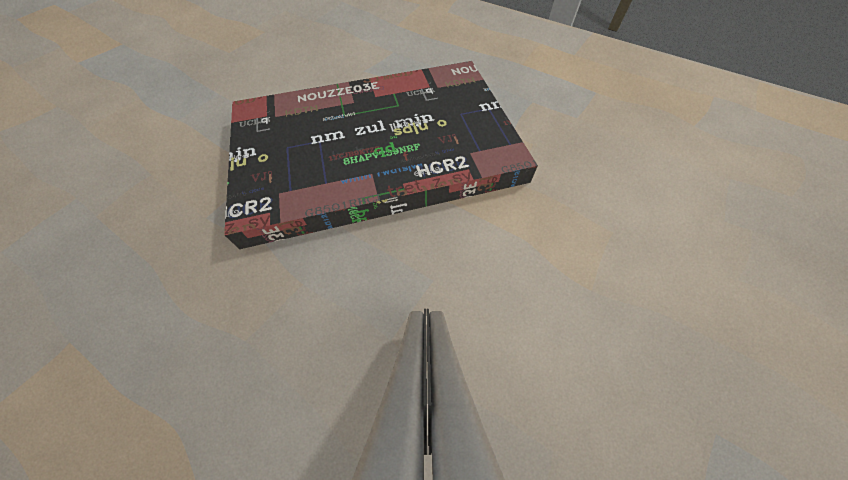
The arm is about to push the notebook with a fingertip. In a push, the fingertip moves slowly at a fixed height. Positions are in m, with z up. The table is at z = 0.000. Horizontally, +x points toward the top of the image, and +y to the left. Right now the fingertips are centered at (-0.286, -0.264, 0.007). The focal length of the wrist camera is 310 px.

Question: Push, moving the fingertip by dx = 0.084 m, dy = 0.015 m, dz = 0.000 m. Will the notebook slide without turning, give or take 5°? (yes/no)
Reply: no
